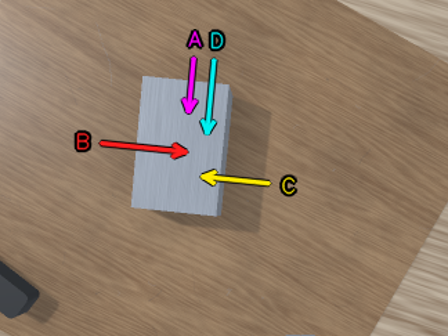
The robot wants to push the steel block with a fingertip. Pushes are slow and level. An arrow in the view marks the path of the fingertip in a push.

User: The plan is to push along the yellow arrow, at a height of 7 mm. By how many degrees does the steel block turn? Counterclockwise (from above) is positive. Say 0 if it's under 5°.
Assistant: -23
